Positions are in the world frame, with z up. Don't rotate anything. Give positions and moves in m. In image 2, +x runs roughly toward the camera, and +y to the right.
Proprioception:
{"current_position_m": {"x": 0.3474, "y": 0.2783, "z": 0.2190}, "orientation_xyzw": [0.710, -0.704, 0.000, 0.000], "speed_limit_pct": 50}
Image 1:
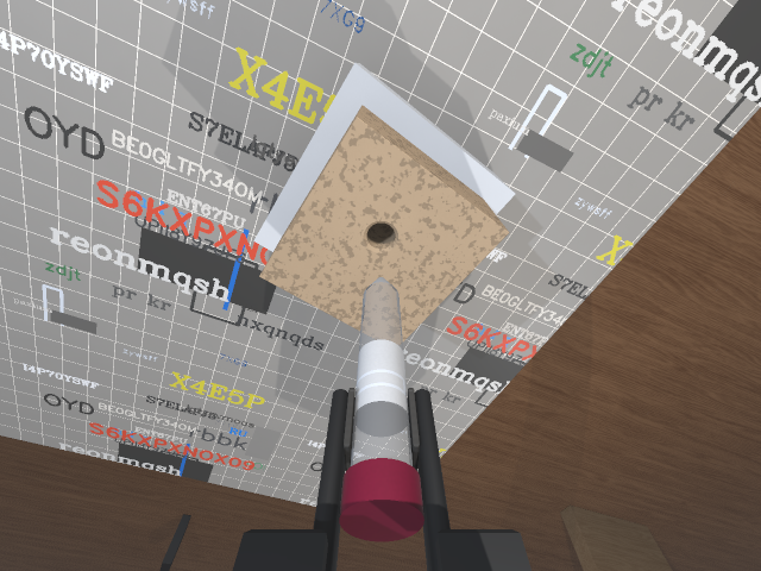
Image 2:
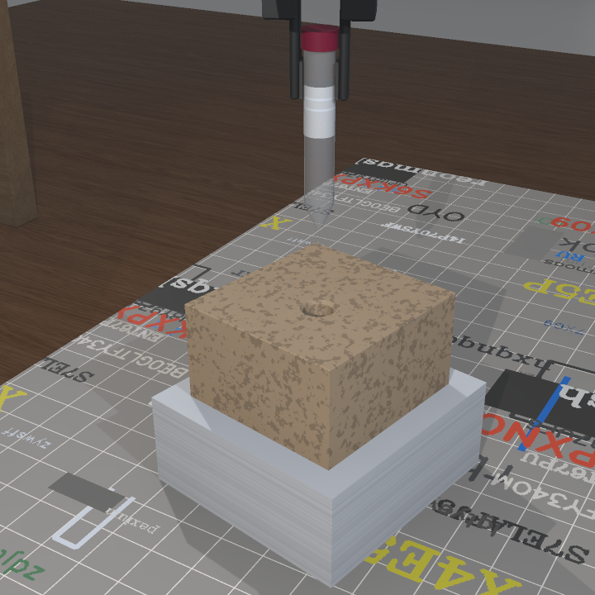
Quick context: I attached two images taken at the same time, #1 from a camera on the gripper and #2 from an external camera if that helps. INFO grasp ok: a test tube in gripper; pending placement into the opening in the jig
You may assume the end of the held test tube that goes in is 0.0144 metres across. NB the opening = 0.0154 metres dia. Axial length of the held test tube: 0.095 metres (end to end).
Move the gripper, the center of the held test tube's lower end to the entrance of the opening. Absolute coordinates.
{"x": 0.3477, "y": 0.2783, "z": 0.1747}
